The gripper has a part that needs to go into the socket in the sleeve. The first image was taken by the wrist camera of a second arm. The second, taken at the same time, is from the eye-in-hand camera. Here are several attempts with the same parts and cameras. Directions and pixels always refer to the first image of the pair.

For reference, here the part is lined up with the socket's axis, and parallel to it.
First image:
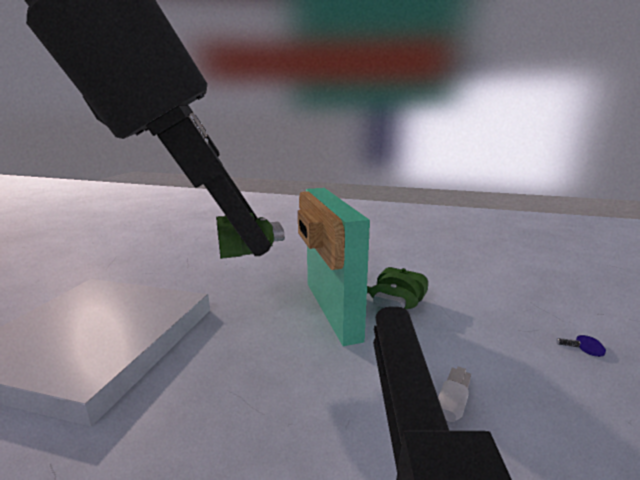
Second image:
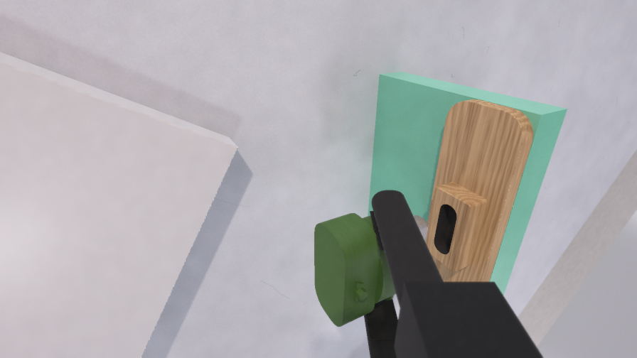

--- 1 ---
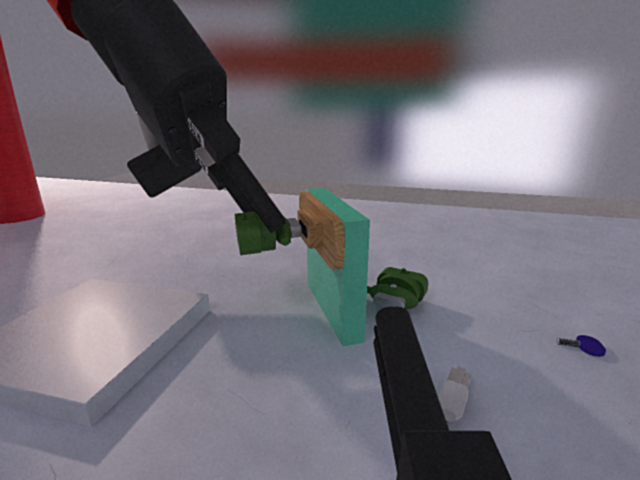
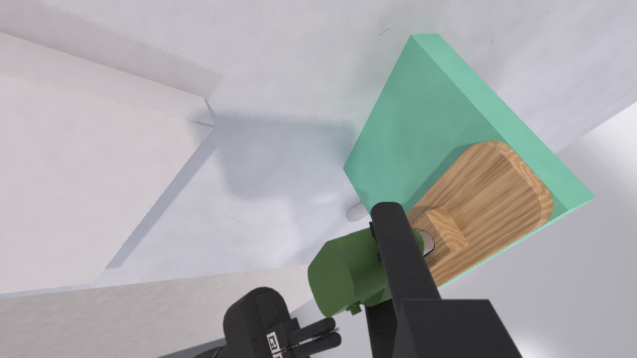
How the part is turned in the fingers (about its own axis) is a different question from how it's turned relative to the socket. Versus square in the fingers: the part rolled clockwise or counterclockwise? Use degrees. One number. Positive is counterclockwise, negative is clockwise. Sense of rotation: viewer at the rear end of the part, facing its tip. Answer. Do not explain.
-32.0

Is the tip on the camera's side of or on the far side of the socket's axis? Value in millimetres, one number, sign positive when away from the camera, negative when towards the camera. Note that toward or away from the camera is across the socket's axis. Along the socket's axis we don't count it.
4

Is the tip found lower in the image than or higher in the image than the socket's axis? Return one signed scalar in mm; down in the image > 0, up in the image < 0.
-2

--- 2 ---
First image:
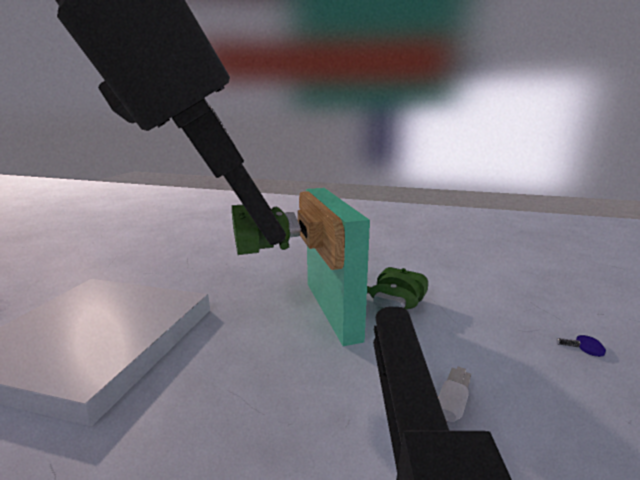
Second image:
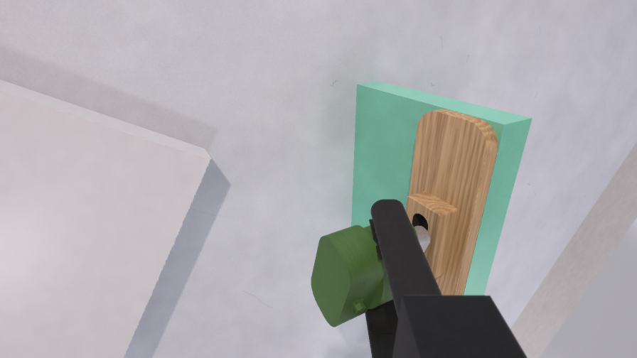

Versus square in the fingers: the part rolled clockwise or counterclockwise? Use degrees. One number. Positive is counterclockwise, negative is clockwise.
-15.7

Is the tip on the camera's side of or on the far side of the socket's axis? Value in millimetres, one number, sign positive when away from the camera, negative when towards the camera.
-1

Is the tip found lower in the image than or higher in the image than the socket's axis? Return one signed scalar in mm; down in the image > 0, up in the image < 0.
-4
